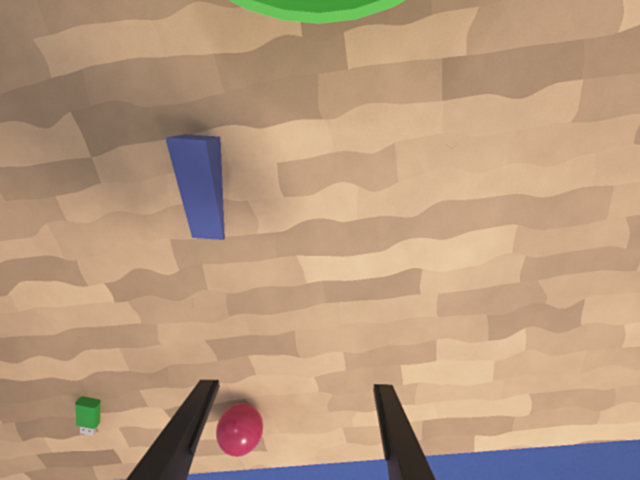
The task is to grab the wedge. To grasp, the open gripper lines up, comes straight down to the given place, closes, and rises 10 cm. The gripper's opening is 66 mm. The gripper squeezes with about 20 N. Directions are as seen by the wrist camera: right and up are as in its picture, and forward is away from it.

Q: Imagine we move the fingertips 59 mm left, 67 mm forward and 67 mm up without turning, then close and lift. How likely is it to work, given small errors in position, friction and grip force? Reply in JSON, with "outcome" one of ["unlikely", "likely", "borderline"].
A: {"outcome": "unlikely"}

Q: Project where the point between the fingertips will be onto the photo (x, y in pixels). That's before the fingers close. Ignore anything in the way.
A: [210, 232]

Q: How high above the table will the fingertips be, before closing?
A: 20 mm

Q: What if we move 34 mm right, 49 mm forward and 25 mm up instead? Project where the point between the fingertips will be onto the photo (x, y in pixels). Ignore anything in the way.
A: [361, 304]

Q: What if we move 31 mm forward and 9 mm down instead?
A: [300, 375]

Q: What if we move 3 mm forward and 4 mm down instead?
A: [296, 390]

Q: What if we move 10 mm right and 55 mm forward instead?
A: [319, 344]

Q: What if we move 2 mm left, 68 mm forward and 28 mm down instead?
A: [300, 380]

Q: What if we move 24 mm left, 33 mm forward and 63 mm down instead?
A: [255, 476]
